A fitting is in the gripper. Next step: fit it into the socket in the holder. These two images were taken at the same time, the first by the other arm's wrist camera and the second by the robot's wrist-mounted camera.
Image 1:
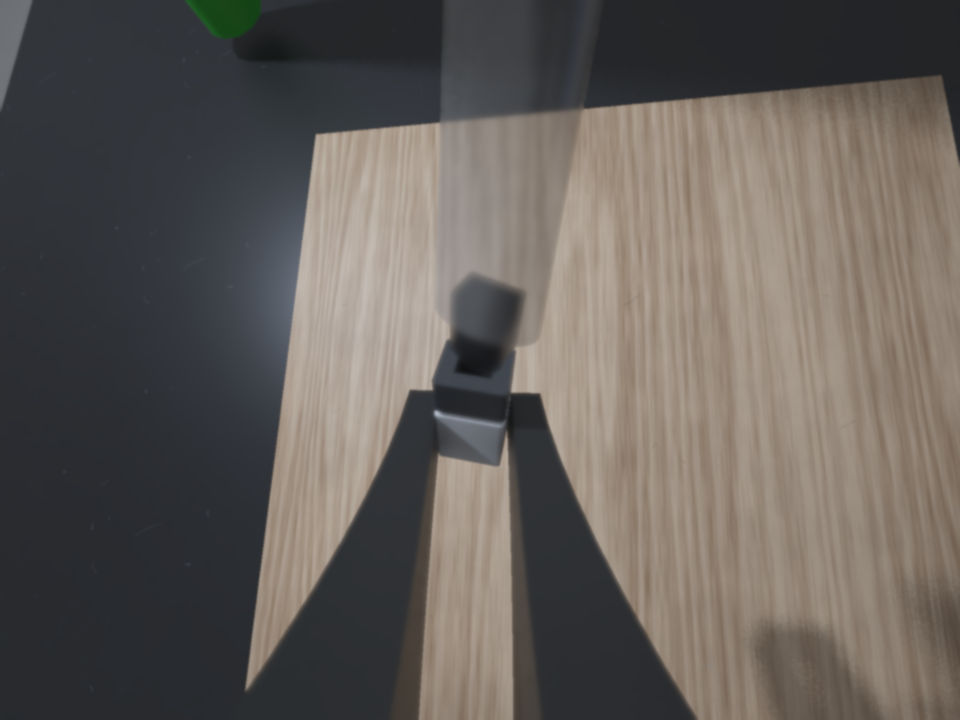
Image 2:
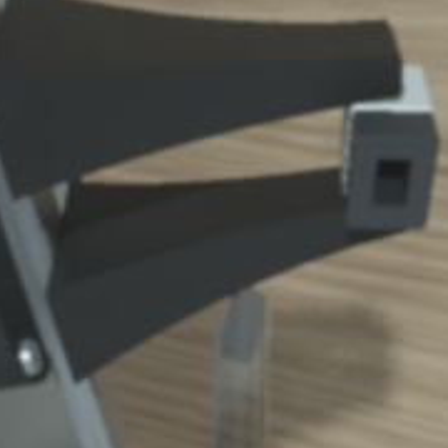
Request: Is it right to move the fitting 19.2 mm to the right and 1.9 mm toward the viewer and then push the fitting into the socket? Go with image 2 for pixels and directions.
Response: No. Tilt the fitting's tail end 3° toward the viewer, pivoting on its tip. Turn it 16° anticlockwise, as seen from its tail end. Then make that move, and push it straight in.
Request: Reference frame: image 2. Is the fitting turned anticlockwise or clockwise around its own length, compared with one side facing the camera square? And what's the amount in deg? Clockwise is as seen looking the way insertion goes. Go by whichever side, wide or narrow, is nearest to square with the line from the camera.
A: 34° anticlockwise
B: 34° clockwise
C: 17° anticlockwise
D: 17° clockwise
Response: D
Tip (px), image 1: (481, 366)
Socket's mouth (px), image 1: (475, 365)
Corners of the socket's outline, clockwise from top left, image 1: (460, 353), (495, 359), (490, 377), (454, 371)
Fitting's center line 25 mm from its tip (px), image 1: (510, 86)
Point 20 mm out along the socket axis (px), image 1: (476, 265)
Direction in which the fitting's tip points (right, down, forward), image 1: [-0.07, 0.68, 0.73]
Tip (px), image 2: (243, 294)
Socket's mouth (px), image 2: (391, 183)
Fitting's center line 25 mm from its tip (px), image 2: (240, 431)
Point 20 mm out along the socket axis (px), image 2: (404, 261)
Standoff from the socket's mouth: 21.1 mm
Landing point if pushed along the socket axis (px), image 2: (246, 210)
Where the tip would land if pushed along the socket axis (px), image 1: (478, 468)
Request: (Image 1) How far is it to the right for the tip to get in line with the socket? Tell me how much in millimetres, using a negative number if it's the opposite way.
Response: -0.8
